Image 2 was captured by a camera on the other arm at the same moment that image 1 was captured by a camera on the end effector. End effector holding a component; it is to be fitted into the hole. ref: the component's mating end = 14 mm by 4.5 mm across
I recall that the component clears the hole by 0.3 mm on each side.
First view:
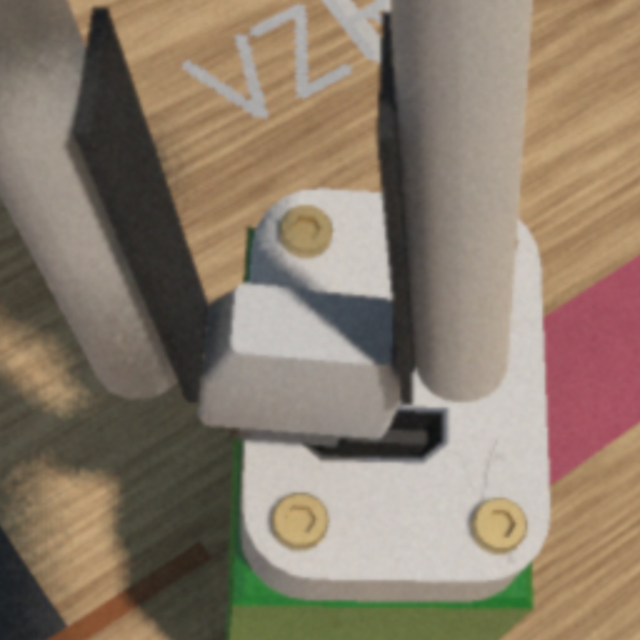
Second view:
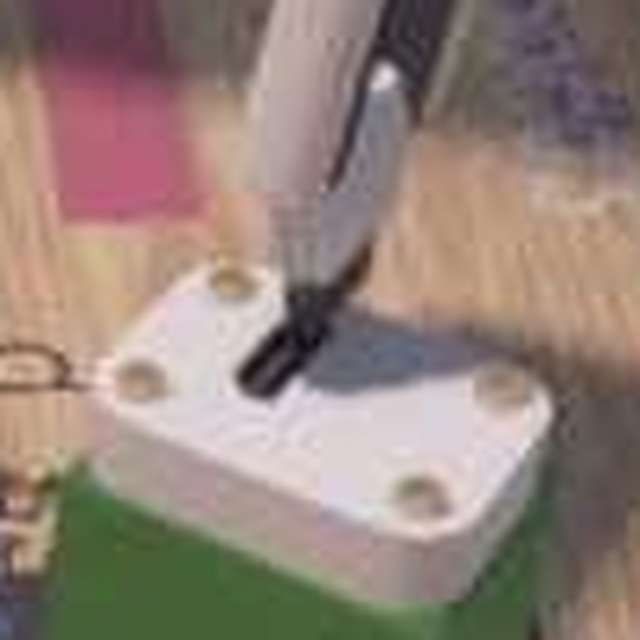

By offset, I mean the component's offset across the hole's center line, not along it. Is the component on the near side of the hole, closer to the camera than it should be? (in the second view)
No
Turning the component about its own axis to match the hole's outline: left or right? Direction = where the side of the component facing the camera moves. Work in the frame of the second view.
right
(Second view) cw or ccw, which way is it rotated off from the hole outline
cw
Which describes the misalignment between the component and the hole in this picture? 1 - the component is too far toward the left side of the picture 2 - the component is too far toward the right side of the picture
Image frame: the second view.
2
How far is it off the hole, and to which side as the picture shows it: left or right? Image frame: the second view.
3.6 mm to the right
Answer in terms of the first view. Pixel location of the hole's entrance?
x=372, y=433
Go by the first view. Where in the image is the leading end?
x=287, y=421
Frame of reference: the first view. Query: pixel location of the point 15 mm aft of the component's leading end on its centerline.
x=300, y=372
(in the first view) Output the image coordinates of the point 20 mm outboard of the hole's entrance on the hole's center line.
x=397, y=365
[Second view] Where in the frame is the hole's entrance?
x=279, y=356
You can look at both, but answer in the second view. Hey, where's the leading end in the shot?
x=321, y=301
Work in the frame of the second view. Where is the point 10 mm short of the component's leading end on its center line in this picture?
x=329, y=226
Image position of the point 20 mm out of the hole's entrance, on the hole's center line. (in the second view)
x=299, y=202
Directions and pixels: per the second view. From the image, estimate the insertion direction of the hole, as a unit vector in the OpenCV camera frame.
[0.01, 0.80, 0.60]
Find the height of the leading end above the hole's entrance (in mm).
1.8 mm
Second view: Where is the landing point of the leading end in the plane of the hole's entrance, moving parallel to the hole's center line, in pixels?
x=319, y=315
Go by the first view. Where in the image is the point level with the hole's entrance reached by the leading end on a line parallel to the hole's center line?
x=286, y=427
